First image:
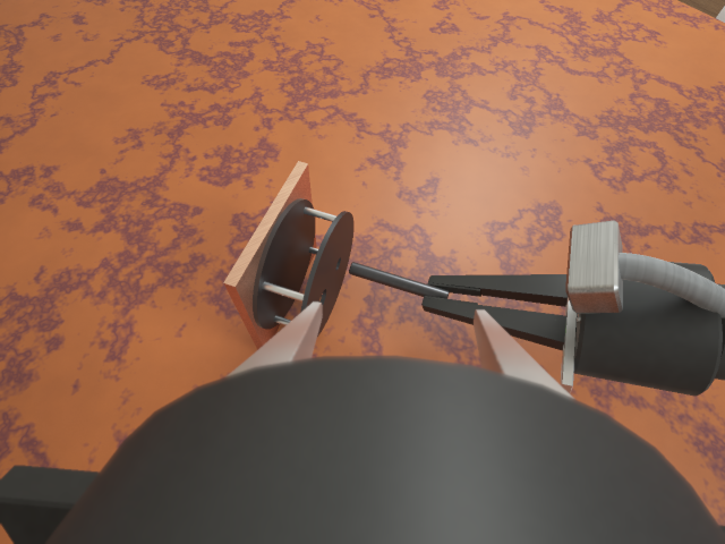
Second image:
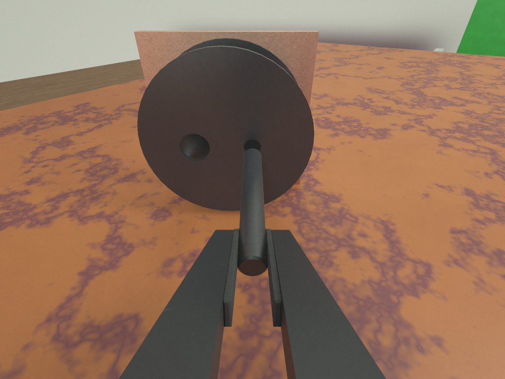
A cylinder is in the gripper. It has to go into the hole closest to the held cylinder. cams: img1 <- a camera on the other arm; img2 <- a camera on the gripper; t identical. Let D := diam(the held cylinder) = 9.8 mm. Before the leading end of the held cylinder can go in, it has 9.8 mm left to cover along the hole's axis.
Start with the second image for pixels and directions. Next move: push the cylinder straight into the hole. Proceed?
Yes. It's lined up and straight, so push it straight in.
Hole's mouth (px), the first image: (338, 264)
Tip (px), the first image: (350, 267)
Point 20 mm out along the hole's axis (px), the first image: (363, 271)
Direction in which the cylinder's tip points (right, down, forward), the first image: [-0.95, -0.29, 0.13]
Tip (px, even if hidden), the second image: (252, 155)
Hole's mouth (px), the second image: (252, 147)
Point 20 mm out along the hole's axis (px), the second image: (252, 165)
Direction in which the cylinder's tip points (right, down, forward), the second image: [0.00, -0.58, 0.81]
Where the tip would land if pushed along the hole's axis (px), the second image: (252, 147)
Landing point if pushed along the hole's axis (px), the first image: (338, 263)
